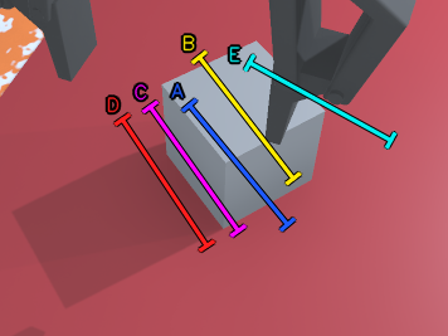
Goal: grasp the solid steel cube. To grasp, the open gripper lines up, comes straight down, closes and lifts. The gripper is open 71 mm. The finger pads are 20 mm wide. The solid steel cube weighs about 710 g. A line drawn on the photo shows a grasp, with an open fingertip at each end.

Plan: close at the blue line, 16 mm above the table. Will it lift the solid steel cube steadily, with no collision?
Yes
